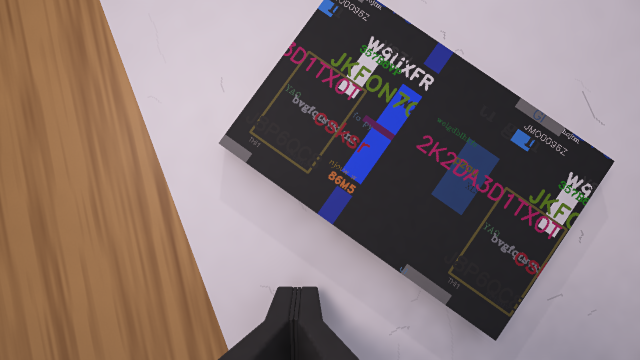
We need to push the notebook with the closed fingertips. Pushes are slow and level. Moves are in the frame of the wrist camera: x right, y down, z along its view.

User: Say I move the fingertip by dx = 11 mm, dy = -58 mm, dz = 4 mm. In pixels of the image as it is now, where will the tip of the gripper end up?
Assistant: (324, 168)

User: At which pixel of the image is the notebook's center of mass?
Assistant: (412, 154)

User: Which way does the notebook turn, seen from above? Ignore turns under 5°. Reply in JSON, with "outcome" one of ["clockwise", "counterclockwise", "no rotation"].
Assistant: {"outcome": "clockwise"}
